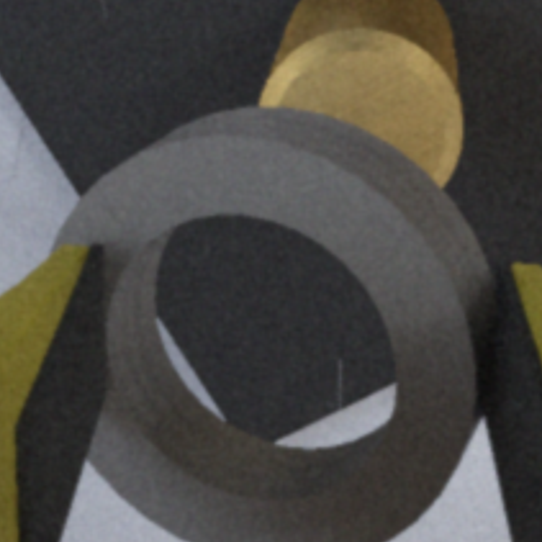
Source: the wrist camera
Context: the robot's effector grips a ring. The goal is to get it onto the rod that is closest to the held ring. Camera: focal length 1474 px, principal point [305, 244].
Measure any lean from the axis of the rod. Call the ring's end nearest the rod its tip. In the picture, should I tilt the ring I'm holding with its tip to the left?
Yes

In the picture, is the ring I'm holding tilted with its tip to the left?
No

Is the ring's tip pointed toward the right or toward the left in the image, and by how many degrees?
Toward the right, 14.7°

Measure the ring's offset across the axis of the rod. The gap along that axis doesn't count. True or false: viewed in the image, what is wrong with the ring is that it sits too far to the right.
False

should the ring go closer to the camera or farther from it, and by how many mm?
closer to the camera, 9 mm

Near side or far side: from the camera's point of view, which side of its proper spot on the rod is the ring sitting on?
Far side
